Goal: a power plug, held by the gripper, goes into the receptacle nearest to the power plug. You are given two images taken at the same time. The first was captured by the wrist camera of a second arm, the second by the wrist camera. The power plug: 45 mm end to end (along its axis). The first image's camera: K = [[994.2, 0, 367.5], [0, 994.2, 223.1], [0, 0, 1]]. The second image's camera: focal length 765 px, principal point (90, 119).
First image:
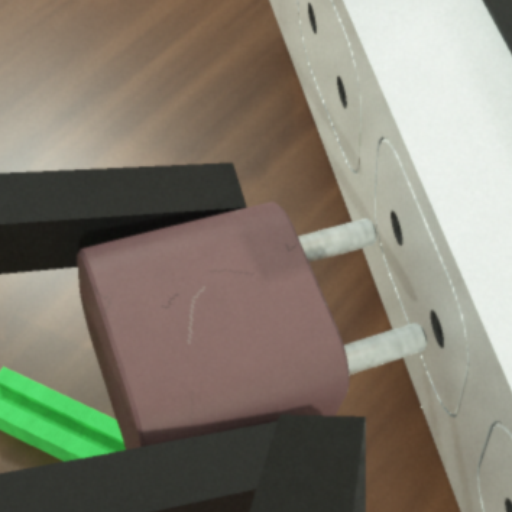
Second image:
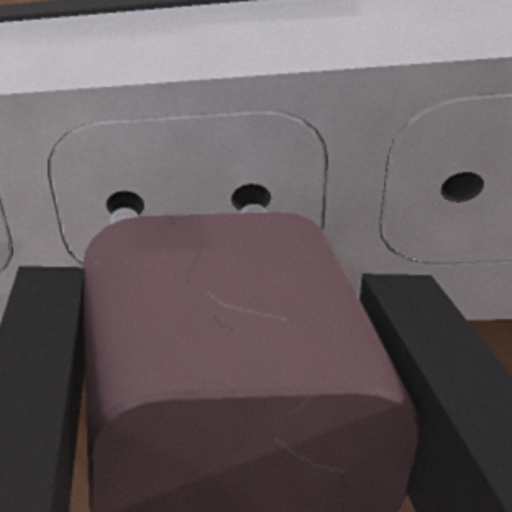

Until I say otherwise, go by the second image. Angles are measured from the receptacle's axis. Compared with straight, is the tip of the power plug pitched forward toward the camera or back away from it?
The tip is pitched back away from the camera.
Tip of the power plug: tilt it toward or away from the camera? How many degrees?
Toward, 9.0°
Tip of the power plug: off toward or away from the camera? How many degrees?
Away, 9.0°
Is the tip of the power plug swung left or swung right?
It's swung left.
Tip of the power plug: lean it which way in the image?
Right
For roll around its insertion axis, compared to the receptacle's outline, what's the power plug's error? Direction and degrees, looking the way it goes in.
Clockwise 6.4°
